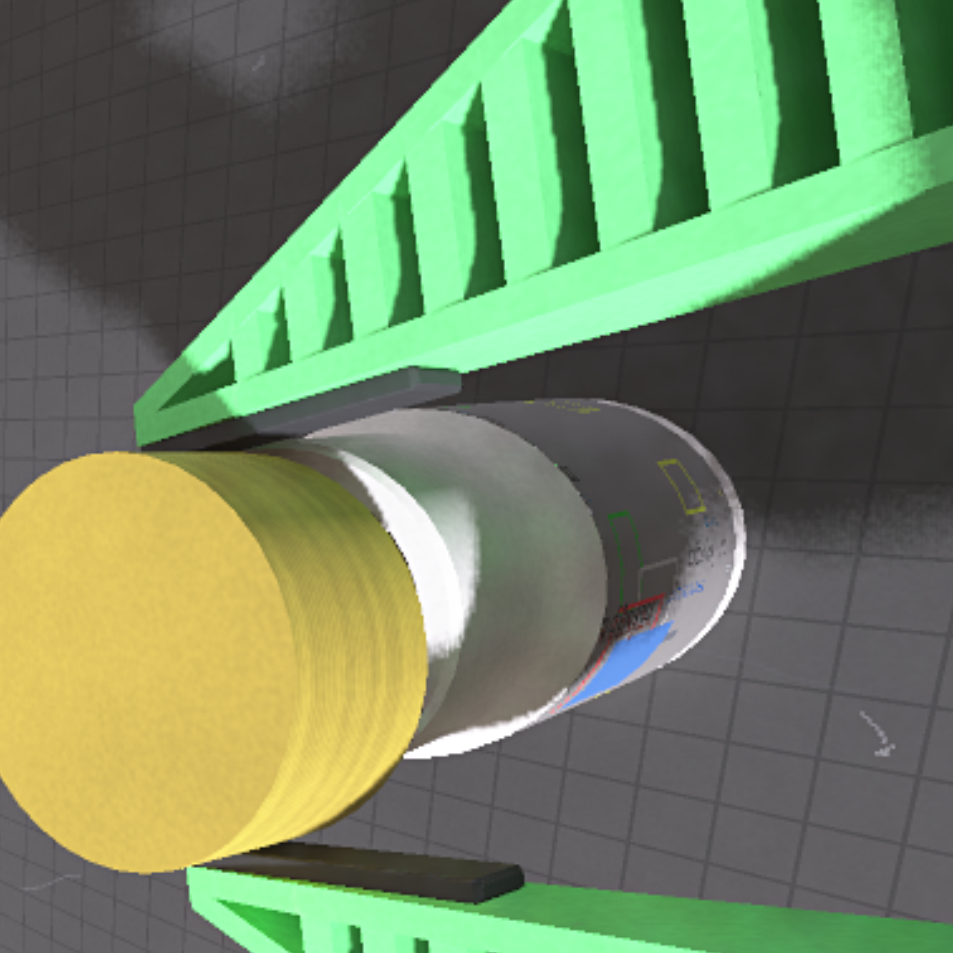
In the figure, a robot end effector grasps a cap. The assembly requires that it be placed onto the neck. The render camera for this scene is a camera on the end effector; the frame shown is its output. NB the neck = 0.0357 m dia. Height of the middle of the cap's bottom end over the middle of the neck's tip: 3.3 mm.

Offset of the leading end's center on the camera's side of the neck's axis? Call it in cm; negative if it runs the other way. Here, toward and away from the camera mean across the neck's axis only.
-0.33
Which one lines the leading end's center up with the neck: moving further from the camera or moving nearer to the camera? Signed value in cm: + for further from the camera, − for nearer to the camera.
-0.33
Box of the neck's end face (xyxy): [131, 448, 449, 775]
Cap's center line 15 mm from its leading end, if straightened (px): [138, 671]
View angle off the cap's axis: 37°
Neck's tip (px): [269, 614]
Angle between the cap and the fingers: 90°
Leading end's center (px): [229, 647]
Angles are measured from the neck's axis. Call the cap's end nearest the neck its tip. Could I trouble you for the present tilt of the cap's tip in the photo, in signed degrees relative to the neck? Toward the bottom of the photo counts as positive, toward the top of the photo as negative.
+5°
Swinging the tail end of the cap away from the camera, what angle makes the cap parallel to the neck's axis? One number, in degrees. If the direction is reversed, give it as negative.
-3
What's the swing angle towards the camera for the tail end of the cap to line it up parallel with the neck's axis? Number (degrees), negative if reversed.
3
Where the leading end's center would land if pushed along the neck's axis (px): [248, 643]
